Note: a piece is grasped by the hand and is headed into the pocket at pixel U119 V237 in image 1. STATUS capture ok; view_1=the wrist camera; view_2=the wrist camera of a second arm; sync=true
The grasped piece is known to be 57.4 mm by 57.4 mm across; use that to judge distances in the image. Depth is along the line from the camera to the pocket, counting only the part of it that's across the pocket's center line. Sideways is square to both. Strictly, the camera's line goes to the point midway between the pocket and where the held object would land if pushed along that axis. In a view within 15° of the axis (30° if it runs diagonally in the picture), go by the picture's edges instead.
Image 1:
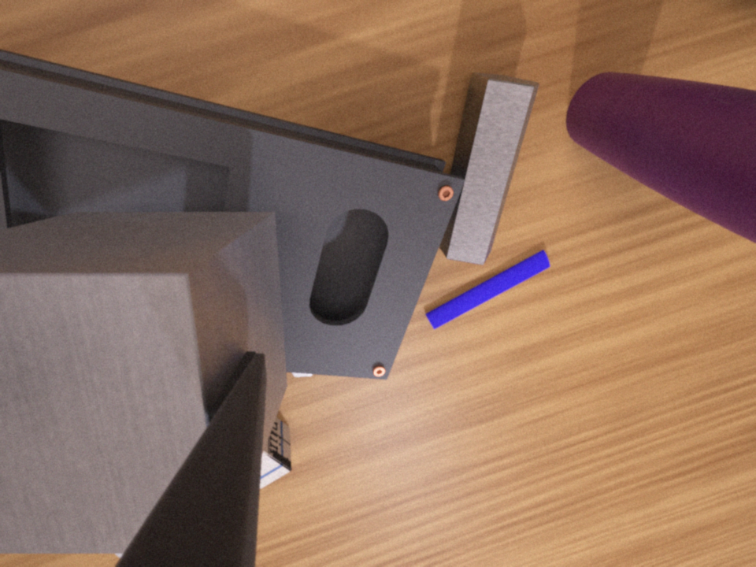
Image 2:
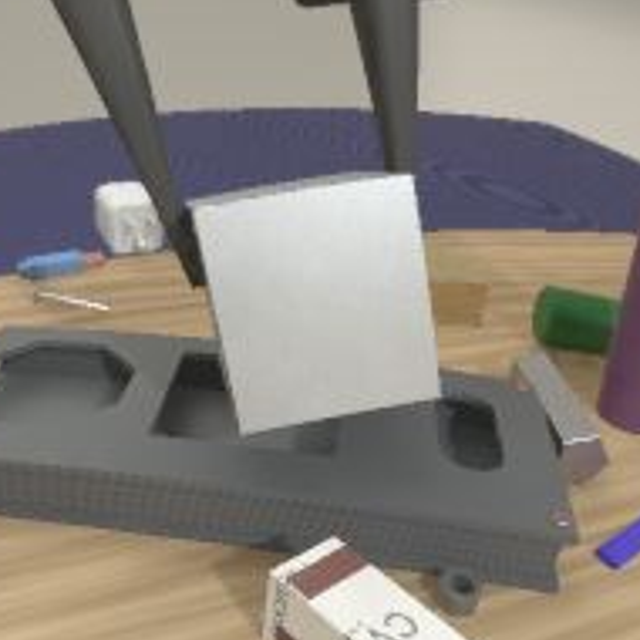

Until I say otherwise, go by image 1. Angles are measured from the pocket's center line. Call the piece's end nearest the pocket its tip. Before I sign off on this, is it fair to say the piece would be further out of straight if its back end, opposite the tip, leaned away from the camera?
No

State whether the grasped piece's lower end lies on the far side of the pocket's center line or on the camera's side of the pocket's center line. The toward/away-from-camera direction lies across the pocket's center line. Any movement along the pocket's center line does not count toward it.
far side

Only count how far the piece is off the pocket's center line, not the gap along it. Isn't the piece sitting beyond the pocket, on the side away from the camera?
Yes

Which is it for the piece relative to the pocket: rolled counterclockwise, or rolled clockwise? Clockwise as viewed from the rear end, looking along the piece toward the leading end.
counterclockwise

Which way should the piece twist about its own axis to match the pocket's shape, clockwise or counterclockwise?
clockwise

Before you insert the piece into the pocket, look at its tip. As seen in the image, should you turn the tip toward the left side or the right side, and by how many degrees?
The left side, 17 degrees

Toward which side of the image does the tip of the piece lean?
Right
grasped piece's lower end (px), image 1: (189, 304)
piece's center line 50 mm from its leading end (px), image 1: (90, 390)
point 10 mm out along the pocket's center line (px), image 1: (109, 252)
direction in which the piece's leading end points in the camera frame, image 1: [0.00, -0.31, 0.95]
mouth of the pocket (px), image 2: (252, 398)
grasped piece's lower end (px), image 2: (322, 387)
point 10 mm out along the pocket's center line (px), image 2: (254, 372)
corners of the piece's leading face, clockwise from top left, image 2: (224, 381), (386, 351), (440, 398), (241, 435)
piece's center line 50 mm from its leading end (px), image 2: (294, 229)
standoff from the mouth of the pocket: 13.9 mm
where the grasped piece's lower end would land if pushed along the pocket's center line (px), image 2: (318, 425)
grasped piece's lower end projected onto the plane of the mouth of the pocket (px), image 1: (195, 280)

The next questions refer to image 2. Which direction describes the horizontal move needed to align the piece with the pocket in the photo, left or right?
Left

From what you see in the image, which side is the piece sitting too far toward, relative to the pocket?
The right
